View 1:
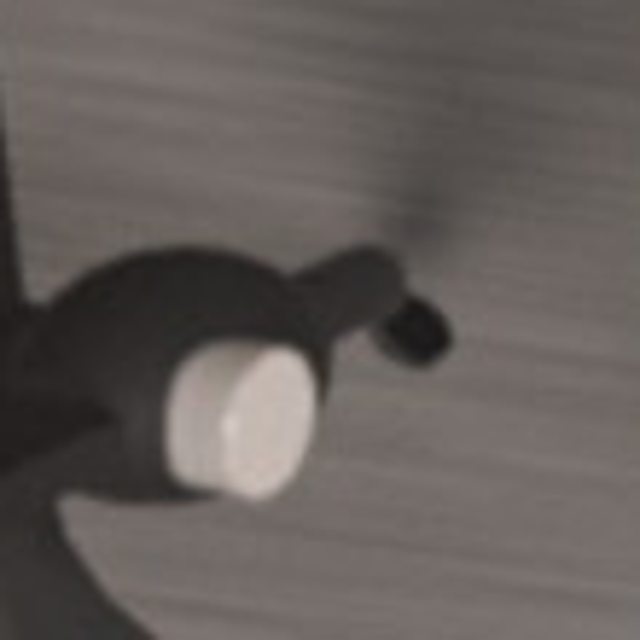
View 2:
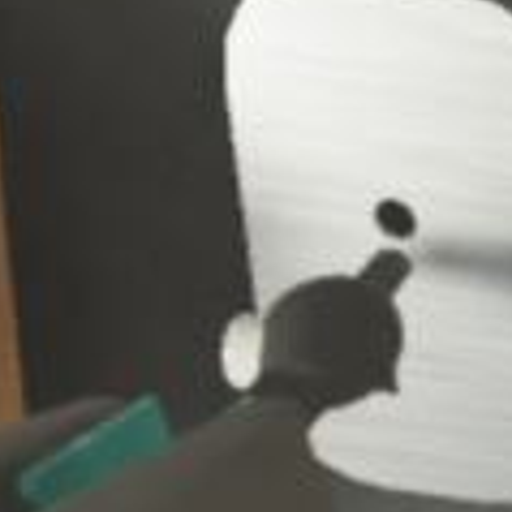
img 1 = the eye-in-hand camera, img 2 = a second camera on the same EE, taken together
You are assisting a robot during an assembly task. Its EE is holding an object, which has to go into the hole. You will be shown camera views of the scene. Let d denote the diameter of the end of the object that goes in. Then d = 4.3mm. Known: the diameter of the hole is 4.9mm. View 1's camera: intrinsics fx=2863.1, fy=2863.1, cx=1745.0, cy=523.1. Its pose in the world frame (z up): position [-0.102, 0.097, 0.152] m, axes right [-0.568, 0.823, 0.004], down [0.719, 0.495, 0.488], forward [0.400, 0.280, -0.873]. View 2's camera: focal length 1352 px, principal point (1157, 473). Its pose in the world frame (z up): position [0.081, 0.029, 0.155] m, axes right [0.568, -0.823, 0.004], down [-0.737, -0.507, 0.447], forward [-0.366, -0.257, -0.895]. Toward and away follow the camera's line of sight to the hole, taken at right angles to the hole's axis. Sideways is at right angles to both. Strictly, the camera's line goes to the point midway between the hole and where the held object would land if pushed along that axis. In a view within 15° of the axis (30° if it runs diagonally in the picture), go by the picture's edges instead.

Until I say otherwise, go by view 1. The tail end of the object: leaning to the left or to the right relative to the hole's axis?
Left
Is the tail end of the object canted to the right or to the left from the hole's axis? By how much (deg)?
Left, 11 degrees
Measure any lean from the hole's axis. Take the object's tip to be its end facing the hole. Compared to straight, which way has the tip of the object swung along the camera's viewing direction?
Away from the camera
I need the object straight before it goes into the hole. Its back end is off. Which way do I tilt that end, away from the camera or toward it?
Away from the camera.
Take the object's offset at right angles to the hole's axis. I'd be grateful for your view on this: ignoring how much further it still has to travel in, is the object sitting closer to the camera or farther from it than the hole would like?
closer
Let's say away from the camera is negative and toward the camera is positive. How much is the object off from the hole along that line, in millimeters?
+2.9 mm
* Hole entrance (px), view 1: (408, 330)
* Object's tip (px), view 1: (371, 279)
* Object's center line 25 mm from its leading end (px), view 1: (78, 421)
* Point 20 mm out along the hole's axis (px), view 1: (247, 501)
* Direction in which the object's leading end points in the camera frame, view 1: [0.10, -0.34, 0.93]
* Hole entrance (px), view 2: (395, 218)
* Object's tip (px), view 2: (393, 263)
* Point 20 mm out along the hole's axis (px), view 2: (294, 275)
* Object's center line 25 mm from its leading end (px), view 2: (302, 379)
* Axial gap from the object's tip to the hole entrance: 2.6 mm
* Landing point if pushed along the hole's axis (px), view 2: (404, 256)
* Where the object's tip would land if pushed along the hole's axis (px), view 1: (391, 260)
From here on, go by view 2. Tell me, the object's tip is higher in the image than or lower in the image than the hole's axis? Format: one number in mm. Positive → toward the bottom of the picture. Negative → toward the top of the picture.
3.8
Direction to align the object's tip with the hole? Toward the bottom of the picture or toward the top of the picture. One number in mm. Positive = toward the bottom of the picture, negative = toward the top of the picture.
-3.8
